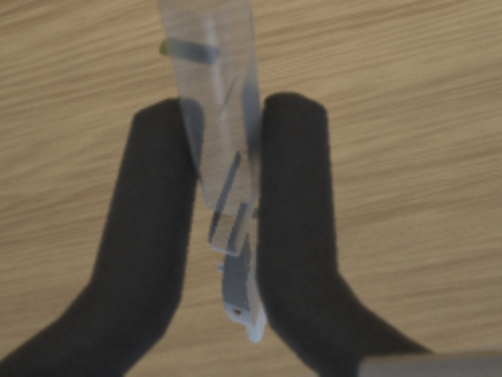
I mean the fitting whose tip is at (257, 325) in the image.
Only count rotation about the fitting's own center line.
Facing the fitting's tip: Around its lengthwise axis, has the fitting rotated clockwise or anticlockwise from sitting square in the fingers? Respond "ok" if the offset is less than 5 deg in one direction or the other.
anticlockwise

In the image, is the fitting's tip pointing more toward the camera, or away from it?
away

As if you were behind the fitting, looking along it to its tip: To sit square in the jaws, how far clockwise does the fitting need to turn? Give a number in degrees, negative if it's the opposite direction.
-16

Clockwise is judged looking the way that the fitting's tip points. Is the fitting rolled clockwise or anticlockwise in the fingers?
clockwise
